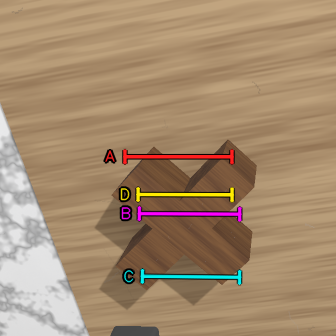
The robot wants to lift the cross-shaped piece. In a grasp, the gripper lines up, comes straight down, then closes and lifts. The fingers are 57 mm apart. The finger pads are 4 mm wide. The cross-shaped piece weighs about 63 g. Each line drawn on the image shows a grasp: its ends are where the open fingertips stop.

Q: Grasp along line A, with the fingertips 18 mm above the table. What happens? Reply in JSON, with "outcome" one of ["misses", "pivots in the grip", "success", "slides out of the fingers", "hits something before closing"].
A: {"outcome": "hits something before closing"}
